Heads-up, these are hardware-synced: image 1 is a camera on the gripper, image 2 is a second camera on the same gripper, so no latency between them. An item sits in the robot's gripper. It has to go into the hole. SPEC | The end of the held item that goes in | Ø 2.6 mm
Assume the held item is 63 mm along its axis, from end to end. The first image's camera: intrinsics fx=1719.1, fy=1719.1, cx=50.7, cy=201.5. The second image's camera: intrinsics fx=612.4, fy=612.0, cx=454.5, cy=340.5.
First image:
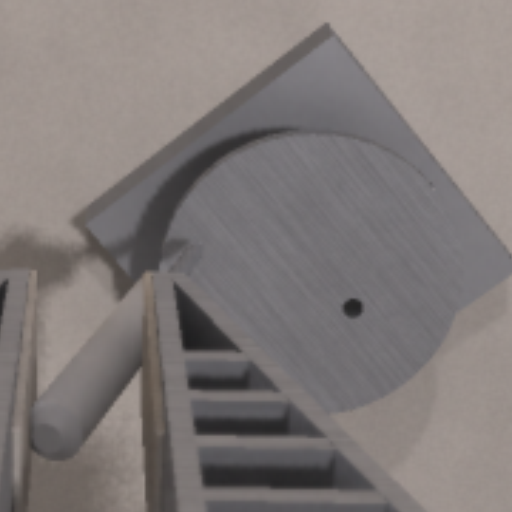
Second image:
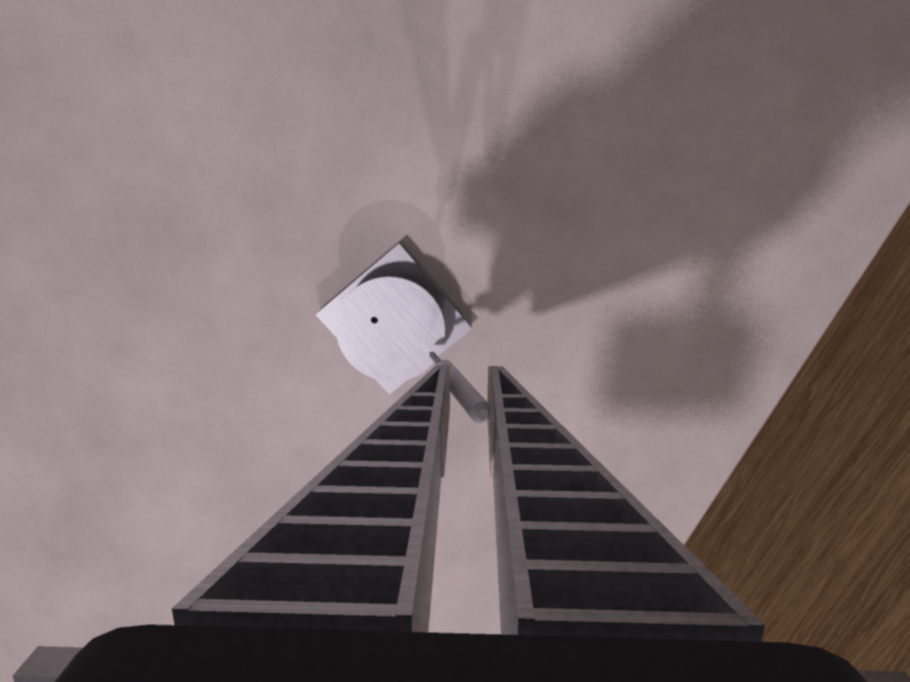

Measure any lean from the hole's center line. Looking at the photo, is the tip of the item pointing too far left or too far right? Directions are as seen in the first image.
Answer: It's pointing too far right.

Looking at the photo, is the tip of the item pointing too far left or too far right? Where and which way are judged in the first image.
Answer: It's pointing too far right.

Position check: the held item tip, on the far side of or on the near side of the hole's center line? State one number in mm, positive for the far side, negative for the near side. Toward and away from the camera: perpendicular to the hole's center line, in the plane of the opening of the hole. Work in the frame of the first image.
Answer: -16.2

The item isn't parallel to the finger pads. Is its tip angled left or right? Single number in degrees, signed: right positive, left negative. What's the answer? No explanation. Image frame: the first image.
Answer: 18

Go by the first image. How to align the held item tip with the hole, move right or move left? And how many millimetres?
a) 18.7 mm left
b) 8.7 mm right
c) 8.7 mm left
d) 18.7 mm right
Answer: d

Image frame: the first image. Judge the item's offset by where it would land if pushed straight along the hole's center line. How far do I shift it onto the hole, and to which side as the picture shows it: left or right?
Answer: 18.7 mm to the right

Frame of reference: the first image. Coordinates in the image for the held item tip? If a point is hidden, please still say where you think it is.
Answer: (202, 243)

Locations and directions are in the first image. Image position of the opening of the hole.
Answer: (352, 308)

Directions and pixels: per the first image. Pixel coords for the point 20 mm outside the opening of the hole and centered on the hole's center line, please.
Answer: (370, 366)

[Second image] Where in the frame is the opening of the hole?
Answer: (374, 320)

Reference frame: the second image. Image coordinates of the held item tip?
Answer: (430, 351)

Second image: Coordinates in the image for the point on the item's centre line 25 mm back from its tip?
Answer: (447, 372)

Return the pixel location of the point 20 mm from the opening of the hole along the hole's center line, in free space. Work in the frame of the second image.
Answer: (366, 334)

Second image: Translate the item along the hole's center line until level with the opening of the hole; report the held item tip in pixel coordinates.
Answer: (430, 347)

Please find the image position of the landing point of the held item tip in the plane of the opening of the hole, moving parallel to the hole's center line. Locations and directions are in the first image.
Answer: (200, 231)
